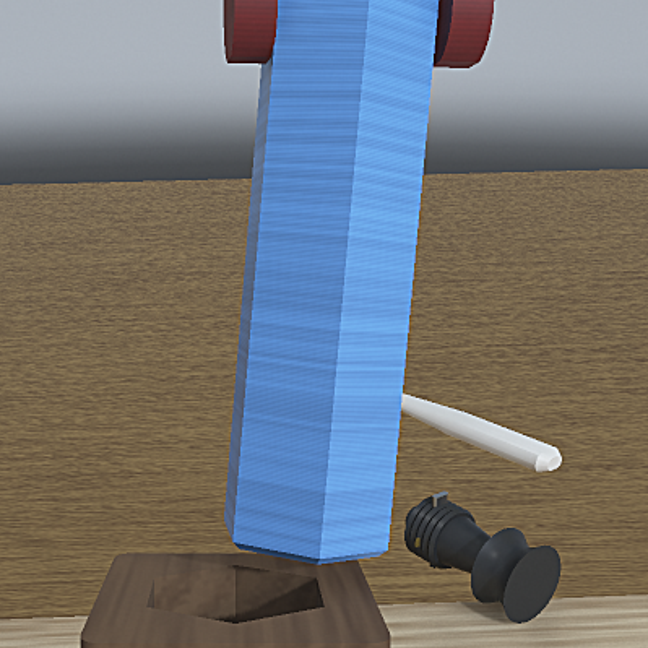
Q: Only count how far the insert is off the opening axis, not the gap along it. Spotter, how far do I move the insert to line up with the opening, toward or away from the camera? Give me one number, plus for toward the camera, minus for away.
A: +6.5 mm
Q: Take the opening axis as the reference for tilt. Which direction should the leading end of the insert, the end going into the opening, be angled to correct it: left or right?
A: right
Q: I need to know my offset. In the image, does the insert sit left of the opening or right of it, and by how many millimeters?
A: Right of it, 6.8 mm
